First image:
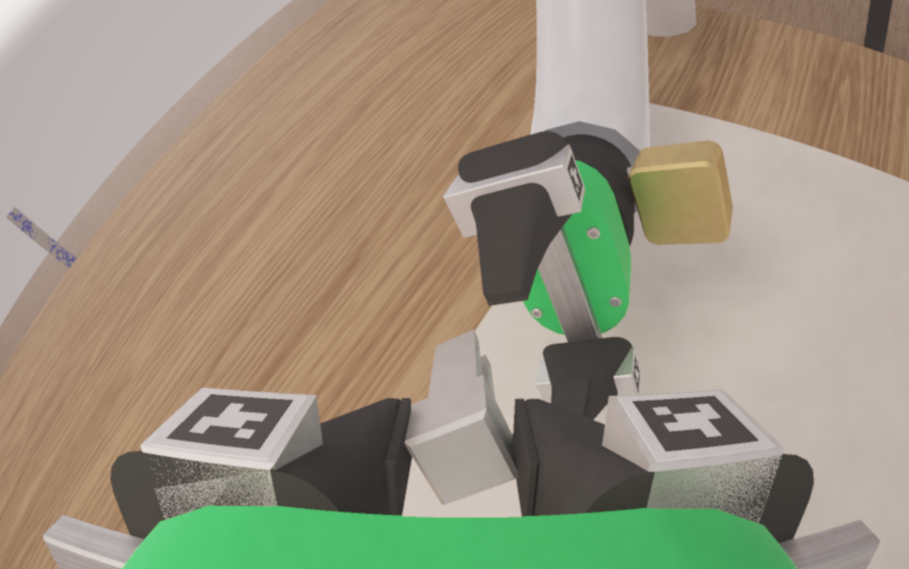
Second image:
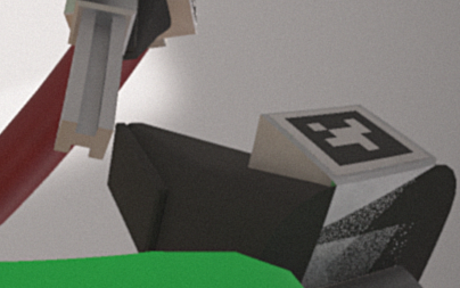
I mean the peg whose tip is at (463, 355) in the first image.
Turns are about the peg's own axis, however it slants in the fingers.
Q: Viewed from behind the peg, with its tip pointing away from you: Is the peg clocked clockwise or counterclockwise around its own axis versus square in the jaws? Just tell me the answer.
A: Counterclockwise
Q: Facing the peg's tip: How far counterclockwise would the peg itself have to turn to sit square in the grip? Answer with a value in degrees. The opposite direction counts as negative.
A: 25
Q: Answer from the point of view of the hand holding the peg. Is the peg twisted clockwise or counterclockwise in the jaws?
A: Counterclockwise
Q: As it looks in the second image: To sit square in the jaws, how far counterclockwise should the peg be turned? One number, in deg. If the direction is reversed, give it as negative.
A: 25
